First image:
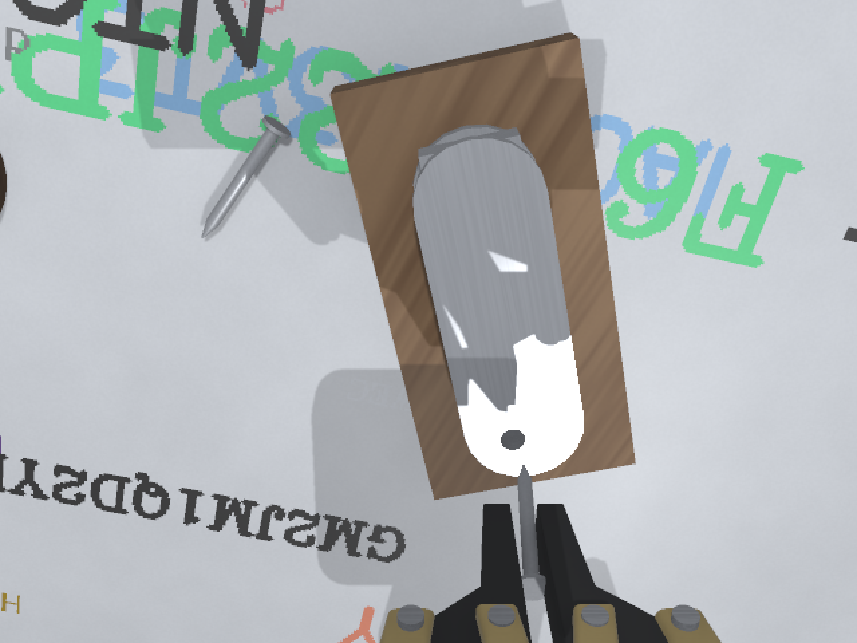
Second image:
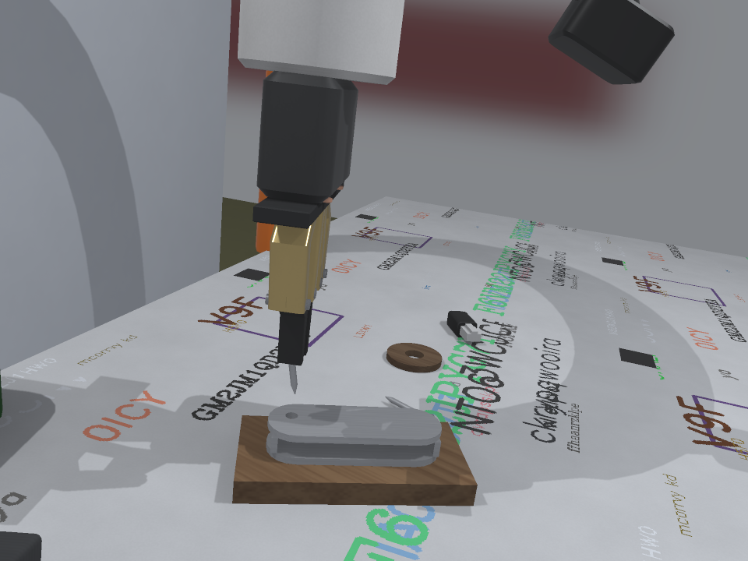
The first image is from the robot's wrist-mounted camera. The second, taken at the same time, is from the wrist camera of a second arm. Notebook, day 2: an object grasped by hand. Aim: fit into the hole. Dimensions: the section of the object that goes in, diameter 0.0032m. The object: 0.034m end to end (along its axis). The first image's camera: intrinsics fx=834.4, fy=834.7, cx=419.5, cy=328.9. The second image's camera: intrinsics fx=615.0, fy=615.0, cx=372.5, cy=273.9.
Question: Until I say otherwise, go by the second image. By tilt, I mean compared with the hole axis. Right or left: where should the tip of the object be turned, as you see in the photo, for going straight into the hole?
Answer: left
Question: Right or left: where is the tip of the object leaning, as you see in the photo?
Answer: right
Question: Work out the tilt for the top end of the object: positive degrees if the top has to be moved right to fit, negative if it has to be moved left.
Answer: +10°
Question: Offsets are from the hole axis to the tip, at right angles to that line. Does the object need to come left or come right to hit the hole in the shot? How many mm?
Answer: Left, 0.7 mm
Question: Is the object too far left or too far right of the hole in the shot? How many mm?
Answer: Right, 0.7 mm
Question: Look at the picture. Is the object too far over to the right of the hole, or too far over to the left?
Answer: right
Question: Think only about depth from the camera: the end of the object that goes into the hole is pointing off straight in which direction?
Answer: Toward the camera
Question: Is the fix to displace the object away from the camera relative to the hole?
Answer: Yes
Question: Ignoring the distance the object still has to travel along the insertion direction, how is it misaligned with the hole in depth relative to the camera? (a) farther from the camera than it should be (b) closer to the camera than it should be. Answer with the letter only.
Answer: b
